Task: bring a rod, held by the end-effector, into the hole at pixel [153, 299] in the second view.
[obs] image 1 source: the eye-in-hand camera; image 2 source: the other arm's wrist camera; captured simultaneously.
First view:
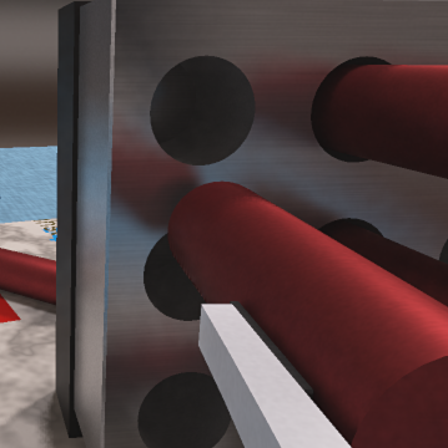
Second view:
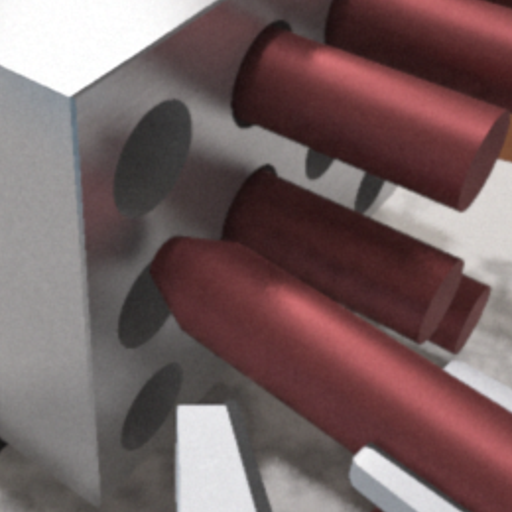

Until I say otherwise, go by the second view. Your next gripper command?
Swing the rod's rear end 5.0° toward the top of the picture and 4.5° further from the camera, pivoting on its leading end. Move the rod 8 mm toward the bottom of the picture and 11 mm further from the camera. Then push it straight in.
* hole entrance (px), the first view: (193, 272)
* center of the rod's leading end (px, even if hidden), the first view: (202, 216)
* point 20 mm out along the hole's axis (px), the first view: (232, 309)
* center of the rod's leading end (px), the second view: (168, 258)
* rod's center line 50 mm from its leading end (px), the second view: (391, 407)
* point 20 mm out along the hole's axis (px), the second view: (235, 345)
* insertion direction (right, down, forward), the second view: [-0.78, -0.41, 0.47]
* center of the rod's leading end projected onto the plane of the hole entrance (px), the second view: (152, 249)
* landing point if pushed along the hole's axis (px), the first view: (195, 211)
